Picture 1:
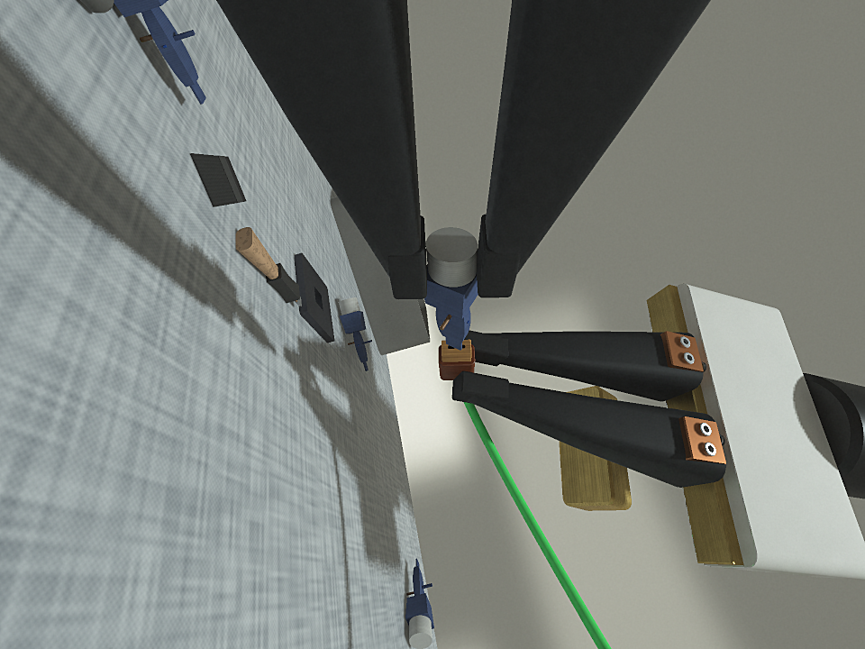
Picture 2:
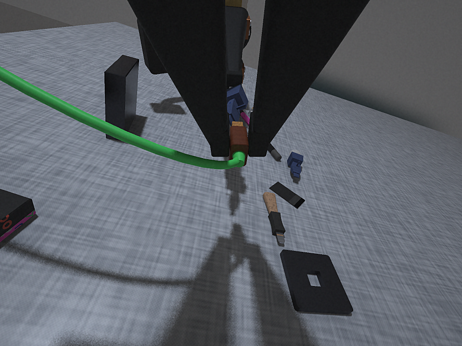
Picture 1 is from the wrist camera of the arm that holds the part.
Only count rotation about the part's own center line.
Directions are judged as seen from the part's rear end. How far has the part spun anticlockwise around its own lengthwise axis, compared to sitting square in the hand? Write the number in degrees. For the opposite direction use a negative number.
-30

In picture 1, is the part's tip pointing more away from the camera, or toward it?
away

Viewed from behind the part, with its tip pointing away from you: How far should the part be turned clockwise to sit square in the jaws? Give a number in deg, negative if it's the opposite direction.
-30
